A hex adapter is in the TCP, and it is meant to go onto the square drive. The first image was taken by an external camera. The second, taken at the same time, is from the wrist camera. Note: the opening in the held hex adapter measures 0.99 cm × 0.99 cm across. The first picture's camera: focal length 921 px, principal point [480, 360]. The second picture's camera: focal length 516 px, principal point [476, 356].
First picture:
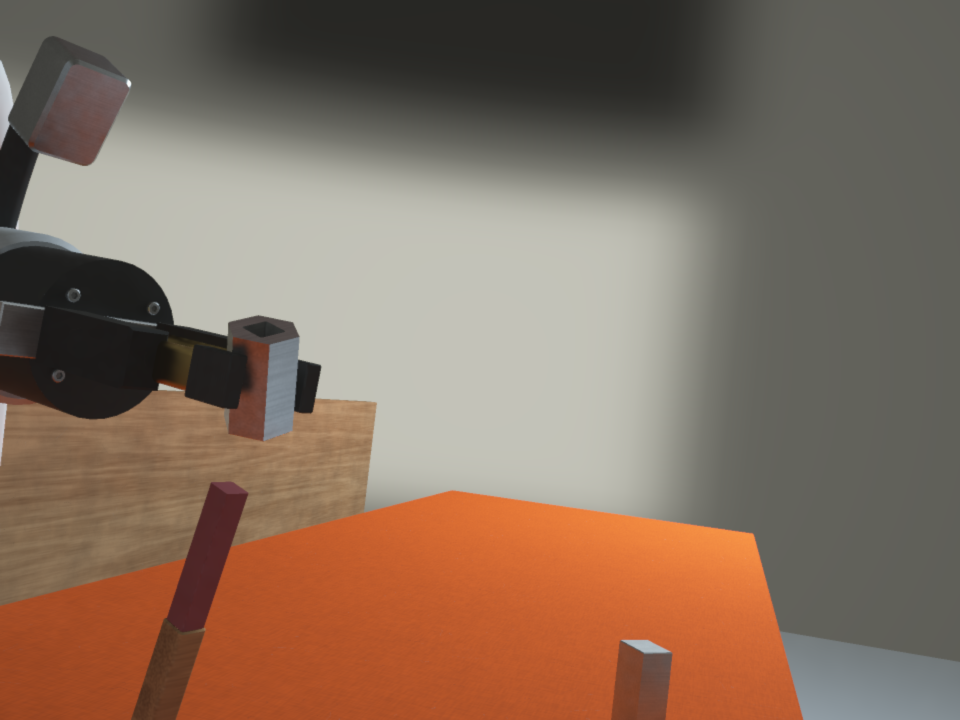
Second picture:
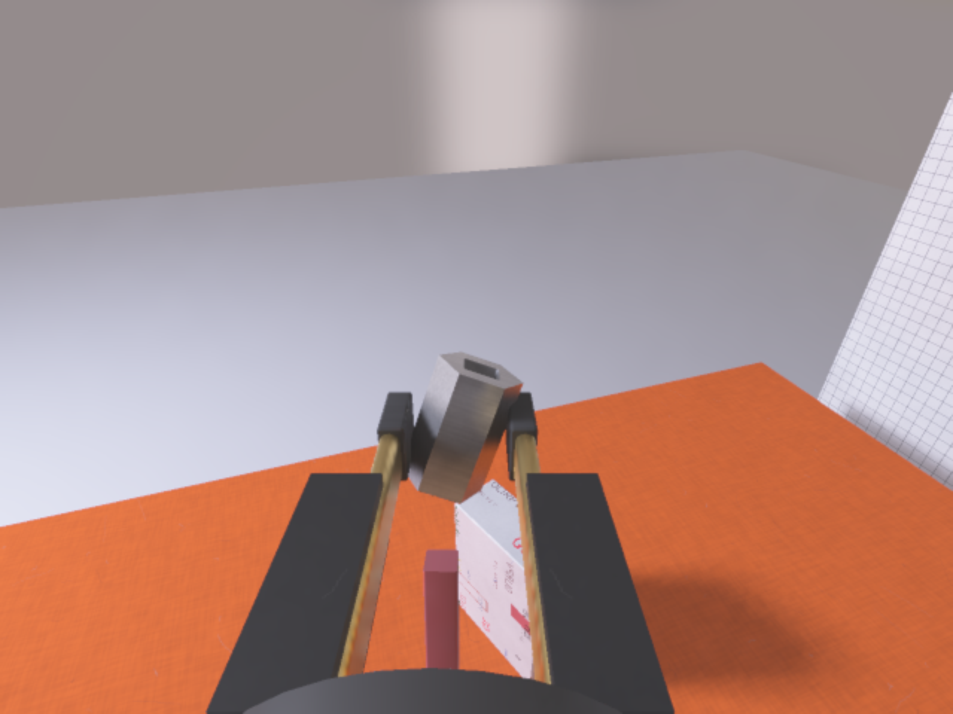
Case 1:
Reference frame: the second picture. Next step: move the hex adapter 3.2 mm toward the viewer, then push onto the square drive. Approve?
No. Swing the hex adapter's tail end 19 deg to the left, pivoting on its leading end. Then make that move, and push it straight on.
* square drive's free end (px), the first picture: [229, 487]
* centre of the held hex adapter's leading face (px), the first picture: [258, 424]
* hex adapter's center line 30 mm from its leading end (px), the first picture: [263, 341]
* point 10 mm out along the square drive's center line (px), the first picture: [238, 460]
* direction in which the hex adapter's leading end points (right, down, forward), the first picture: [-0.15, 0.91, 0.39]
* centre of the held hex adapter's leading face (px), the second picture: [441, 478]
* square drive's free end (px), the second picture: [441, 560]
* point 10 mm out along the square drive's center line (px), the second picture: [440, 530]
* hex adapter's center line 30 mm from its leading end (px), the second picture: [476, 382]
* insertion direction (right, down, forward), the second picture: [0.00, 0.96, 0.28]
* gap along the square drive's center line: 24.3 mm
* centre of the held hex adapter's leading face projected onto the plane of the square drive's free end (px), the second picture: [442, 552]
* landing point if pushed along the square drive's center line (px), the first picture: [235, 491]

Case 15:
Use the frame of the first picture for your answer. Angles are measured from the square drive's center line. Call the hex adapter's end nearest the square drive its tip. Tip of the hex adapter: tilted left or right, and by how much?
Right by 13°

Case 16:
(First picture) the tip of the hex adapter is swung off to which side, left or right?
right
